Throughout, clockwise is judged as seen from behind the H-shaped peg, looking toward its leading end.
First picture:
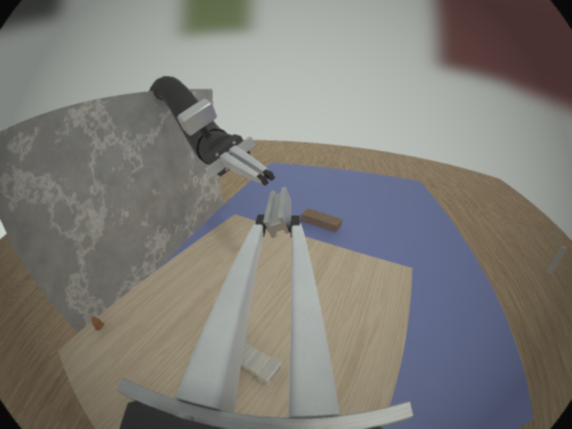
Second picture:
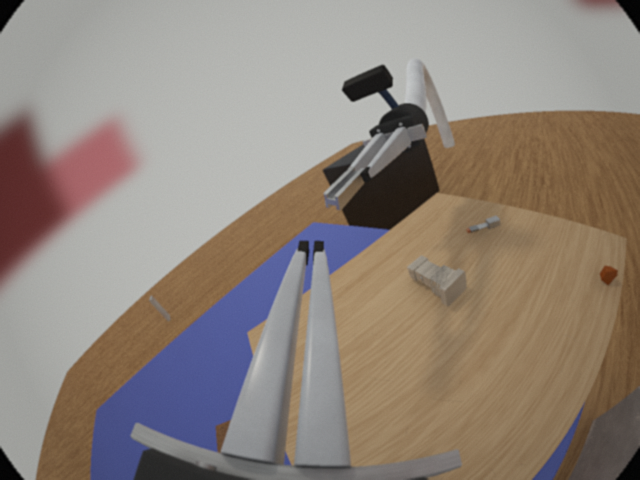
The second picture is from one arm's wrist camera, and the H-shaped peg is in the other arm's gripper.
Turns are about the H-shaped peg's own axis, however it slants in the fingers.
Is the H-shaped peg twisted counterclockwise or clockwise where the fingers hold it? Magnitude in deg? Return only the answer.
22° counterclockwise
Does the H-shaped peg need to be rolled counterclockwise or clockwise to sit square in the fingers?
Clockwise
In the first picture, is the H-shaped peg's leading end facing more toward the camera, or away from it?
Away
